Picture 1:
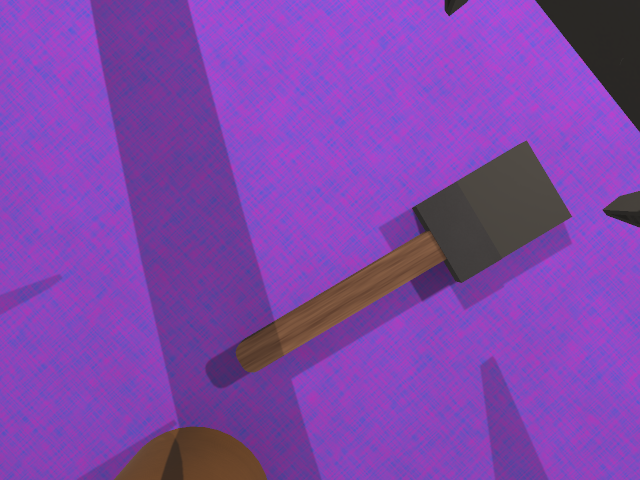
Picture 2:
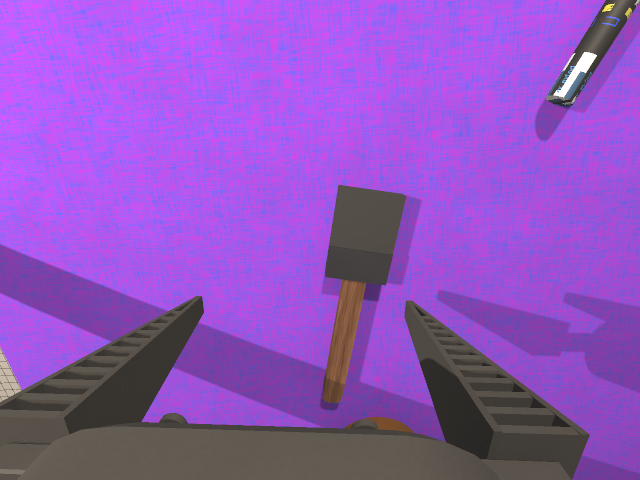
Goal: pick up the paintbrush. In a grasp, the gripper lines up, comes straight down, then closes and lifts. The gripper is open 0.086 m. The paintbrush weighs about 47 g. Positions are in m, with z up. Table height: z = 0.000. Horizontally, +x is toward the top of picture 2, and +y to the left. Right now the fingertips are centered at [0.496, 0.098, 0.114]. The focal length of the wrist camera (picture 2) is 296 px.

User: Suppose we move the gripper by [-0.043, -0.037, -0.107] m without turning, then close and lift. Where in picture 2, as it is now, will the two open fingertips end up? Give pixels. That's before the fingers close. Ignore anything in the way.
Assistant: [307, 282] and [413, 284]

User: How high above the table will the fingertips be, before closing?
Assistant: 0.007 m

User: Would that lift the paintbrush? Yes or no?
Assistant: Yes

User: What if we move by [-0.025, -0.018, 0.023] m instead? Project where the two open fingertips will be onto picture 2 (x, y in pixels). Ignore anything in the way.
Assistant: [233, 393] and [461, 399]

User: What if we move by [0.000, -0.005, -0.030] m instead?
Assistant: [235, 274] and [400, 277]

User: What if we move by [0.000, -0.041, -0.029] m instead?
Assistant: [304, 276] and [472, 279]

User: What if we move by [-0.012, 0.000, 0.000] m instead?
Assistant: [206, 327] and [402, 332]

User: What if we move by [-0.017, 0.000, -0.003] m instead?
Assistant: [210, 333] and [400, 338]

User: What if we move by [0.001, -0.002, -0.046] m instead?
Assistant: [237, 260] and [388, 262]

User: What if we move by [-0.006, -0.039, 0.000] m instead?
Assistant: [293, 317] and [495, 321]

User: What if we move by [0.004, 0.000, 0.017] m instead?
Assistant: [183, 317] and [417, 322]
